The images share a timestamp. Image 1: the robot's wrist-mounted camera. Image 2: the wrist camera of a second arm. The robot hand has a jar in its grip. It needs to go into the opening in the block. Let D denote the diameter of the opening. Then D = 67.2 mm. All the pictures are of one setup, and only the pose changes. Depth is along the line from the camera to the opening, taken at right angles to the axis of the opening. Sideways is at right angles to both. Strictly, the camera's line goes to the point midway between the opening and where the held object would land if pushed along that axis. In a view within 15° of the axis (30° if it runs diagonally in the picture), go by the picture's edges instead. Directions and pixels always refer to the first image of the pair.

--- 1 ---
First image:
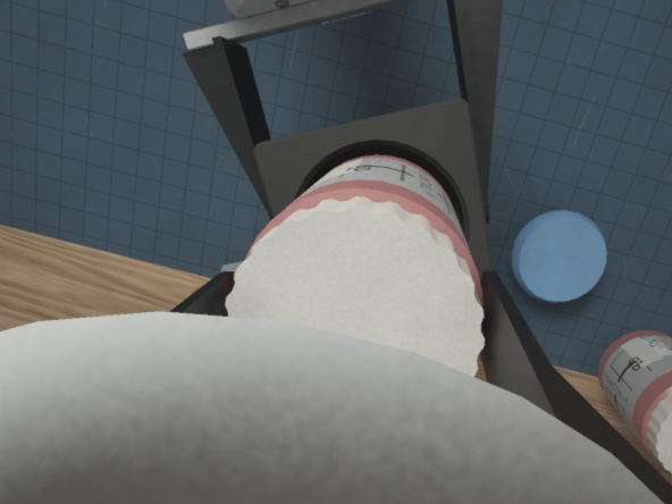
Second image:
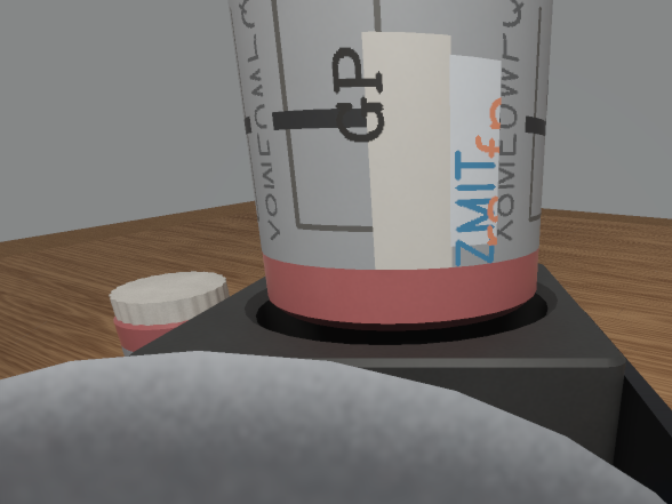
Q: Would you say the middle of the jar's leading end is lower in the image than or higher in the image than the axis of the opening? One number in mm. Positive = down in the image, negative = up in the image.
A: 0.3

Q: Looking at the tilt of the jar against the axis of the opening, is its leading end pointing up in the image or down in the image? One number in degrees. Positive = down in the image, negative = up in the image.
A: 0

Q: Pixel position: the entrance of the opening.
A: (379, 234)

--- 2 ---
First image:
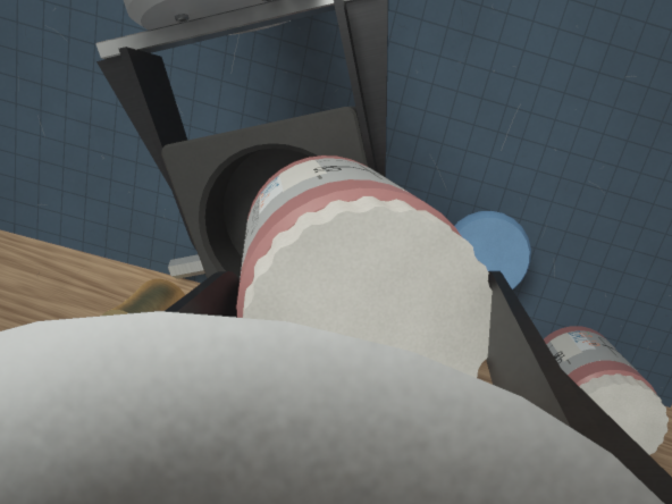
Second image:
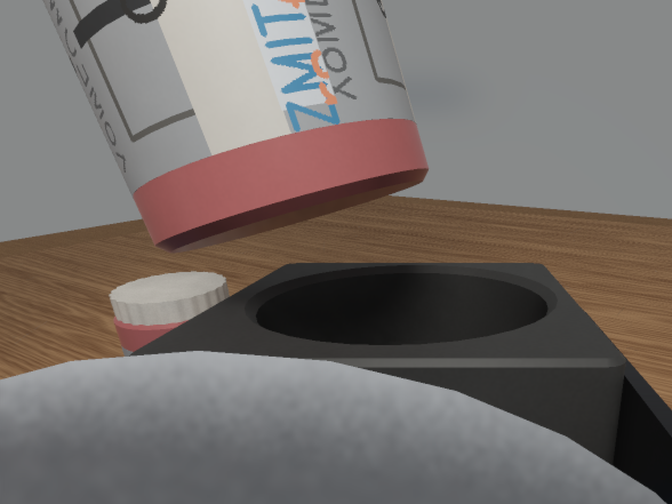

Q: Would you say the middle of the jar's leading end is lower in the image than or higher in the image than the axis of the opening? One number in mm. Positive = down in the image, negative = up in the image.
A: -2.2

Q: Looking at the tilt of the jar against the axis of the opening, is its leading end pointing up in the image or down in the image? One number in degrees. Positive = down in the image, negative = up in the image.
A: 0

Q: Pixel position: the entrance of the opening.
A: (281, 230)

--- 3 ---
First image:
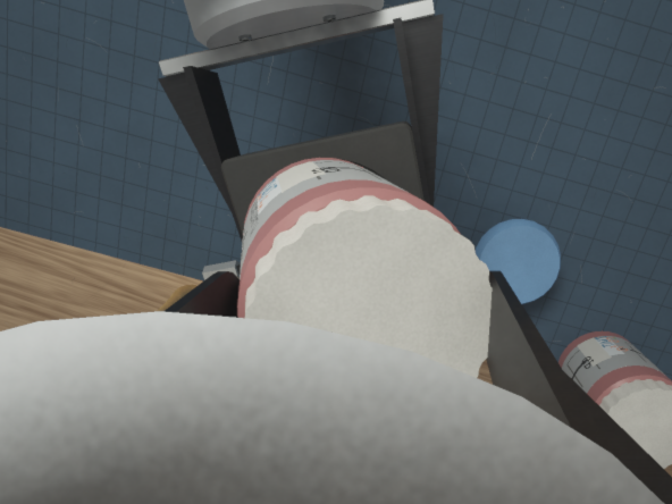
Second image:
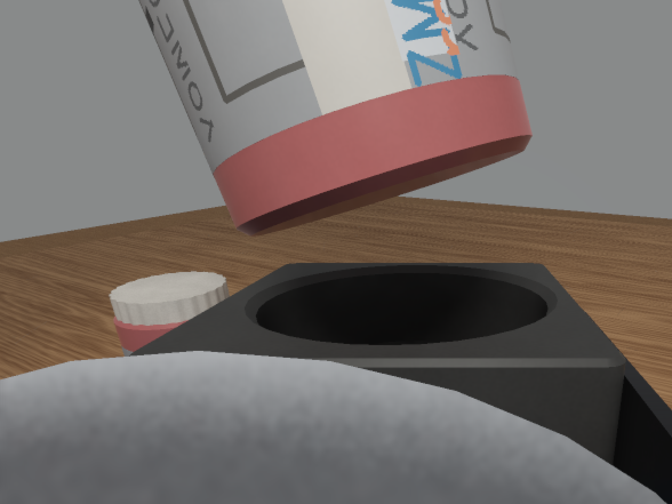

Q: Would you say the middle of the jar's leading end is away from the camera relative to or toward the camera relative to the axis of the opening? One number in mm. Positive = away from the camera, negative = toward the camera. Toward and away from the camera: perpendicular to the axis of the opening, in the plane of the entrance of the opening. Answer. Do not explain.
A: -6.7

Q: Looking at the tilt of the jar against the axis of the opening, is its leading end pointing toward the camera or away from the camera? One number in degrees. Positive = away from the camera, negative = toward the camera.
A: 10

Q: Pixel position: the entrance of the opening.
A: (334, 242)

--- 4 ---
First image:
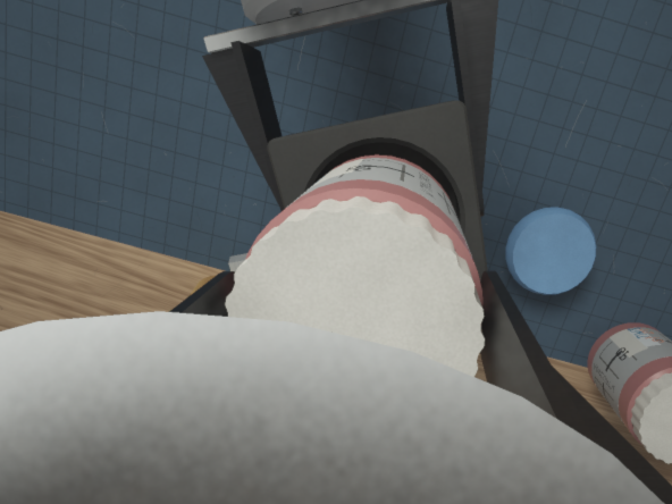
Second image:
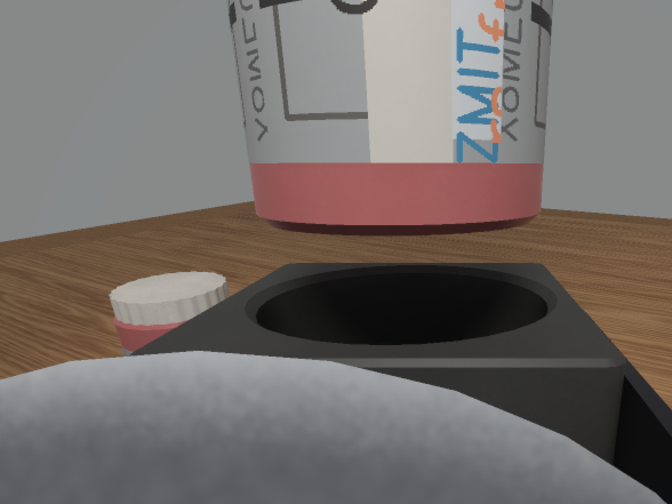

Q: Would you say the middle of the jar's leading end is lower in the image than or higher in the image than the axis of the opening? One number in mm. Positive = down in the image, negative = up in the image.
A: 0.0

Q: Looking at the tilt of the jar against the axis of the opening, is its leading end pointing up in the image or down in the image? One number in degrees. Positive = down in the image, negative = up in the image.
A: 0

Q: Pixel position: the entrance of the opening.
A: (382, 225)

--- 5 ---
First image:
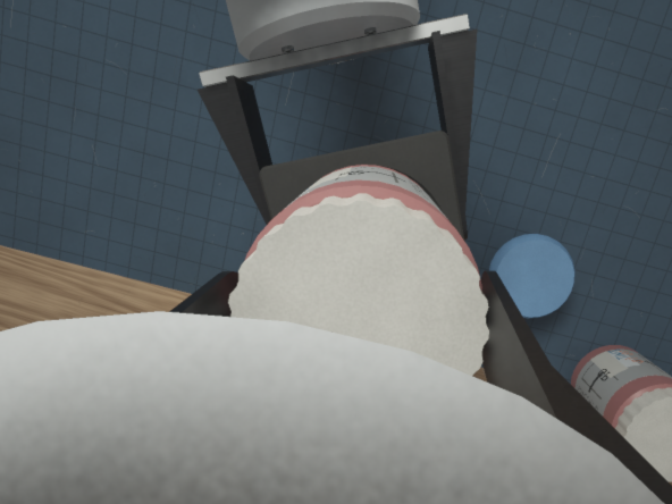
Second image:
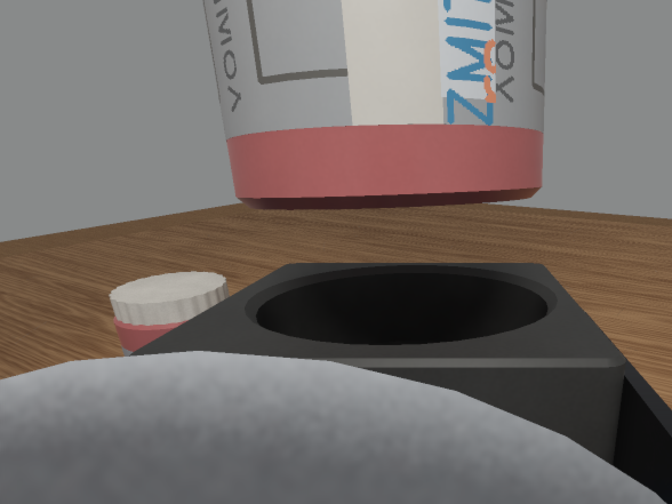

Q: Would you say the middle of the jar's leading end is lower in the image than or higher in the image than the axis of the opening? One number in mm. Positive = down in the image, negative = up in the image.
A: -6.2

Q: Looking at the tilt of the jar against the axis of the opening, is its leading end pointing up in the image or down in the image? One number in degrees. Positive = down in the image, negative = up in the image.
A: -1

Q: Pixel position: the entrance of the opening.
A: (370, 248)
